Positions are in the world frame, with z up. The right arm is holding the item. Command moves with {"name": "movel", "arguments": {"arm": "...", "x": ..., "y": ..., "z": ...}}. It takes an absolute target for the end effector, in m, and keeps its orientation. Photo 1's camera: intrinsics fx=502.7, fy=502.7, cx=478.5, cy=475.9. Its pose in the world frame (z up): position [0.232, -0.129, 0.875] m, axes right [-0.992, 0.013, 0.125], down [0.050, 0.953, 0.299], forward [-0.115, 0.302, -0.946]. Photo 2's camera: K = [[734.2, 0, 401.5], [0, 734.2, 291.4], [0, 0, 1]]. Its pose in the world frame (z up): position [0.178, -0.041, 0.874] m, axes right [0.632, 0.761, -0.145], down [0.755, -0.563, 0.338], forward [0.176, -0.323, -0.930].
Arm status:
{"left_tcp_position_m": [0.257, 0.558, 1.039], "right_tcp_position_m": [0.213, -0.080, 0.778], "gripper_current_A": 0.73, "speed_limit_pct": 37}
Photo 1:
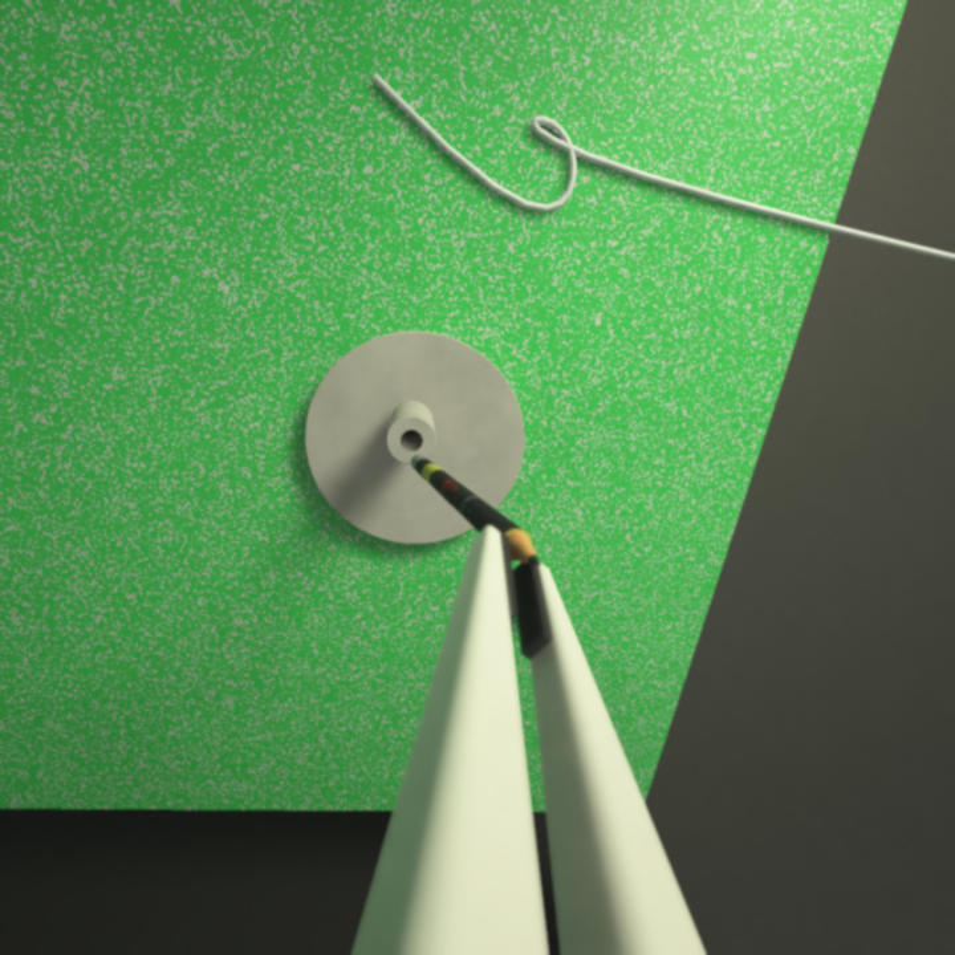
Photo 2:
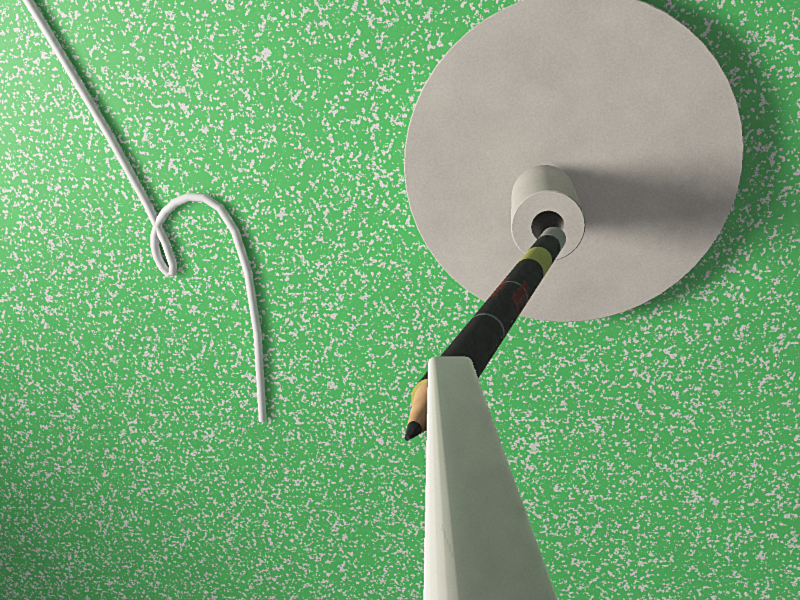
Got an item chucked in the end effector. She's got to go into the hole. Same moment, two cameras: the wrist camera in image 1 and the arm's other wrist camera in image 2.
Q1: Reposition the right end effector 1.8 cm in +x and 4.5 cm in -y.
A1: {"name": "movel", "arguments": {"arm": "right", "x": 0.231, "y": -0.125, "z": 0.778}}
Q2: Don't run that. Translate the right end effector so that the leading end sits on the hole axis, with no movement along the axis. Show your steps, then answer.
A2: Now at [0.213, -0.080, 0.778]
Move by [0.003, -0.003, 0.000]
x: 0.213 + 0.003 = 0.216
y: -0.080 - 0.003 = -0.083
z: 0.778 + 0.000 = 0.778
Answer: {"name": "movel", "arguments": {"arm": "right", "x": 0.216, "y": -0.083, "z": 0.778}}
